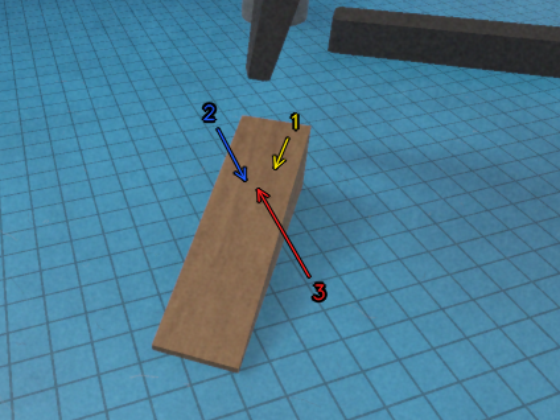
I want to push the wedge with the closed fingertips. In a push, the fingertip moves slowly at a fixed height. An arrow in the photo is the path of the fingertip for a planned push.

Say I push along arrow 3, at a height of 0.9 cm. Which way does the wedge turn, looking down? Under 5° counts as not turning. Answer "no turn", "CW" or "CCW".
CCW
